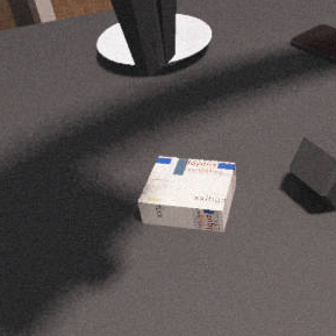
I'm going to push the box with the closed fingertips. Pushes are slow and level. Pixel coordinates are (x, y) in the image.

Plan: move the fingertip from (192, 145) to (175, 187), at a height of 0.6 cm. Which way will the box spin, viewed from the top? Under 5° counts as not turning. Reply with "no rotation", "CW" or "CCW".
CCW
